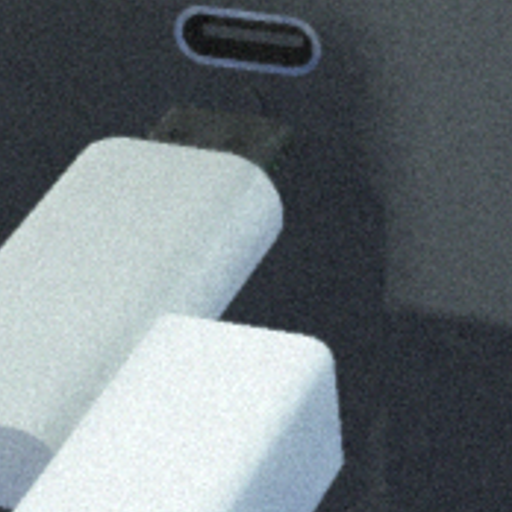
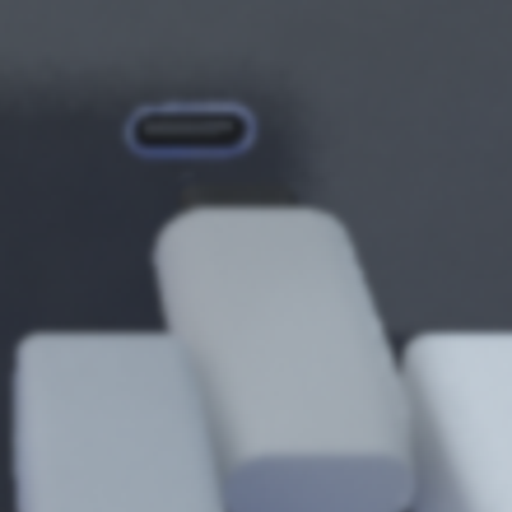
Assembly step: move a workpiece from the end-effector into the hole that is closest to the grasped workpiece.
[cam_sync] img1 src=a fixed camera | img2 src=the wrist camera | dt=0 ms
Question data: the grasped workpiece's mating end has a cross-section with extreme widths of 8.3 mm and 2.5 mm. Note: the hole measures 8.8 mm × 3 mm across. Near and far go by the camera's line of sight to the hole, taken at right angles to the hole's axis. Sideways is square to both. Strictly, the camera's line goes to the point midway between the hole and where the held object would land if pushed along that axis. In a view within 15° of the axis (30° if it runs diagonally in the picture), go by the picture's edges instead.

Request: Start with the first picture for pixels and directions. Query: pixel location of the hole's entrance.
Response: (247, 40)
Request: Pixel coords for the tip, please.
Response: (232, 127)
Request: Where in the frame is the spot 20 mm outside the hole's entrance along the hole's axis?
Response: (111, 168)
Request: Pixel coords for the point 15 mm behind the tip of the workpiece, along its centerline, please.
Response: (123, 265)
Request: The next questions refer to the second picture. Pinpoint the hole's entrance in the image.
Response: (190, 130)
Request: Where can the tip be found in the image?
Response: (236, 196)
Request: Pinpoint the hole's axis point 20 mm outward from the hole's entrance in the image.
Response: (239, 231)
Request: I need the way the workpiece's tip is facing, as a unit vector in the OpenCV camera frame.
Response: [0.00, -0.58, 0.82]
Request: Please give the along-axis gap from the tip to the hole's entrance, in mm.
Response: 7.8
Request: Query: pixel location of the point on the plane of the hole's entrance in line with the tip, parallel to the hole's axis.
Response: (217, 159)
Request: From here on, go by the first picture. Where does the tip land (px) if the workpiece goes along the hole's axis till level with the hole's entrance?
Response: (281, 78)
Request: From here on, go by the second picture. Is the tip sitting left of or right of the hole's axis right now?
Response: right
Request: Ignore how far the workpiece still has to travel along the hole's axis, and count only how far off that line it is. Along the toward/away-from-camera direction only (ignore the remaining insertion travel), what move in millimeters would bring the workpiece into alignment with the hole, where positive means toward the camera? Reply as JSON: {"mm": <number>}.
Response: {"mm": 3.1}
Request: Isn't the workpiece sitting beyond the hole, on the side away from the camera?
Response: Yes
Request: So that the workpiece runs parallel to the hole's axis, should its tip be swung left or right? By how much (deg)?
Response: 6° left
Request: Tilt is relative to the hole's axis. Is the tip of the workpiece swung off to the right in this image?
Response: Yes.
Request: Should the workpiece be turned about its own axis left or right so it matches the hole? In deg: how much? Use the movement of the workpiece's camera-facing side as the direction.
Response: 0°
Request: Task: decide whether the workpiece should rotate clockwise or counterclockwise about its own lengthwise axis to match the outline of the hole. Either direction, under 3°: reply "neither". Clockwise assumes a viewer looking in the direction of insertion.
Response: neither
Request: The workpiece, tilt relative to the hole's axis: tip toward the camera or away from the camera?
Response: toward
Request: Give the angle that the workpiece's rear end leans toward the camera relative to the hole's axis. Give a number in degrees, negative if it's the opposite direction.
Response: -7
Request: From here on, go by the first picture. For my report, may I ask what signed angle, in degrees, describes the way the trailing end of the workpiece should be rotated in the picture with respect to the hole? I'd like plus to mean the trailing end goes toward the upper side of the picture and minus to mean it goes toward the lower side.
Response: +5°
